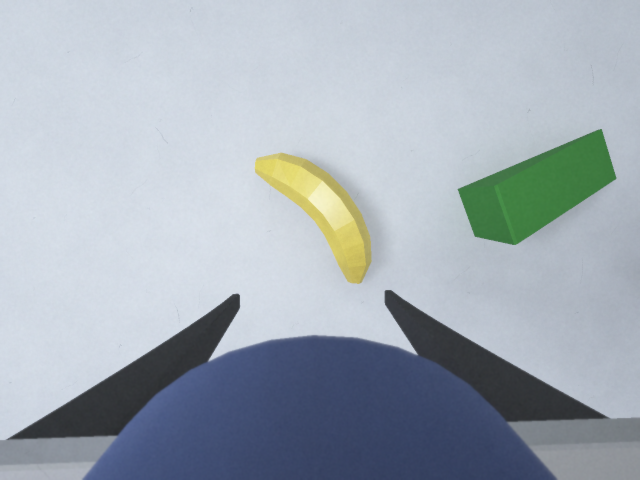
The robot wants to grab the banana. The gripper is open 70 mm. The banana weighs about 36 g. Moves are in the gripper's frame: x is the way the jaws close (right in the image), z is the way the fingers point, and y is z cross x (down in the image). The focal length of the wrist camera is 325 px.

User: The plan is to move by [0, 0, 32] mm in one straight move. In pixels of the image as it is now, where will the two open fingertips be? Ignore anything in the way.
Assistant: [252, 283] and [372, 280]

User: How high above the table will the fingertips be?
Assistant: 29 mm

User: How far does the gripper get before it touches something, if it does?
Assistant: All the way
